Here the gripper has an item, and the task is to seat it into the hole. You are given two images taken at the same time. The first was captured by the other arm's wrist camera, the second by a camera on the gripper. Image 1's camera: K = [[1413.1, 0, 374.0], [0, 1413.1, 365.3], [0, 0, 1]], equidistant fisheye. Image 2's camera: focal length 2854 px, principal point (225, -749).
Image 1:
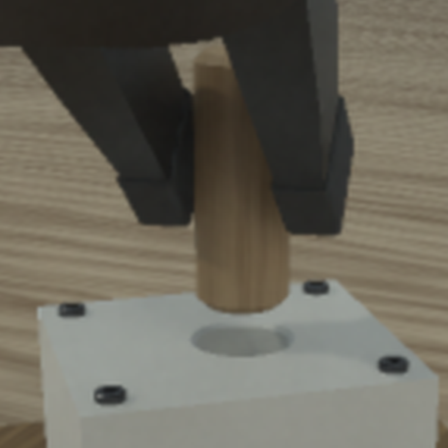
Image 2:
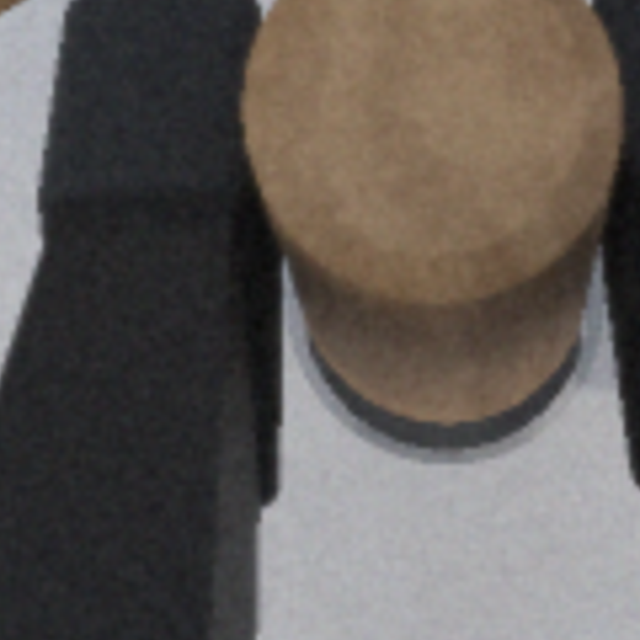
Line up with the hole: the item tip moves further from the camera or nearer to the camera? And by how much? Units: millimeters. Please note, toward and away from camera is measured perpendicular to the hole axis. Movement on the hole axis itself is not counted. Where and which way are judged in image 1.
0 mm
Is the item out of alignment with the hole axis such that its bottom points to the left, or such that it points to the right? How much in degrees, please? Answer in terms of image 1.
0°
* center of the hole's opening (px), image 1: (242, 338)
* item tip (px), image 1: (242, 302)
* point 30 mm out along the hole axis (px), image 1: (241, 162)
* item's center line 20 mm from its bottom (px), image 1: (241, 184)
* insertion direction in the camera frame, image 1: [-0.02, 0.93, 0.36]
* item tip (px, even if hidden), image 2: (442, 270)
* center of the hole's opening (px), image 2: (443, 291)
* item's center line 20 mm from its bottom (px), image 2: (437, 199)
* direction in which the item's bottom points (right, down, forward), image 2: [0.08, 0.48, 0.87]
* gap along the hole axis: 6 mm
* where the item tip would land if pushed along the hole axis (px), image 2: (443, 289)
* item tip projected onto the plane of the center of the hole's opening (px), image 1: (243, 338)
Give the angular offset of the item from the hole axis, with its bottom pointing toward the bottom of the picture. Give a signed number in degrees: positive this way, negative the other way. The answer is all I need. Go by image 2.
0
